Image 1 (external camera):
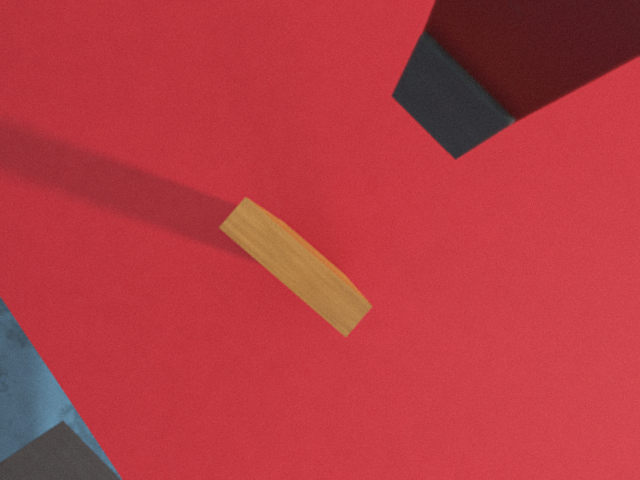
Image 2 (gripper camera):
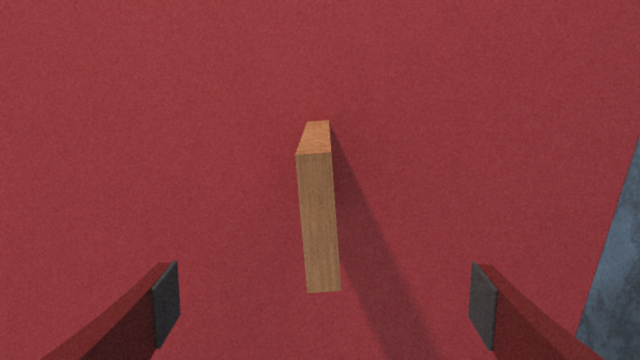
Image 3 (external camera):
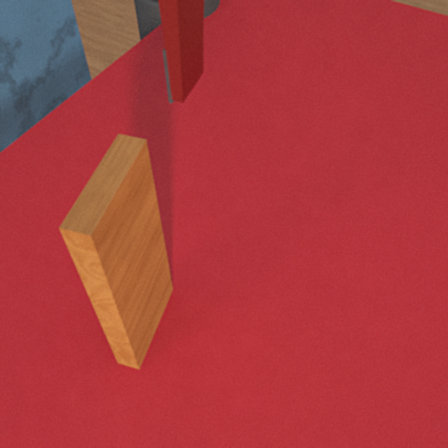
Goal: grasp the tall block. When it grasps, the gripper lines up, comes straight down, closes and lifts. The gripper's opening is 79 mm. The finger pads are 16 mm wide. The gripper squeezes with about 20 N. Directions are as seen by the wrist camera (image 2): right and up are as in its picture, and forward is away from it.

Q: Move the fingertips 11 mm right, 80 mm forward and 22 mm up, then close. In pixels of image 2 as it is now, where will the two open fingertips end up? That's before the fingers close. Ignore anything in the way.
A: (255, 196) and (438, 196)

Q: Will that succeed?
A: Yes.

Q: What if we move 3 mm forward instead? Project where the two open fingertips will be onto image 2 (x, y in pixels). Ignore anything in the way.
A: (181, 285) and (466, 287)

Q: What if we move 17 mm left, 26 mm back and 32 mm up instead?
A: (69, 166) and (426, 167)
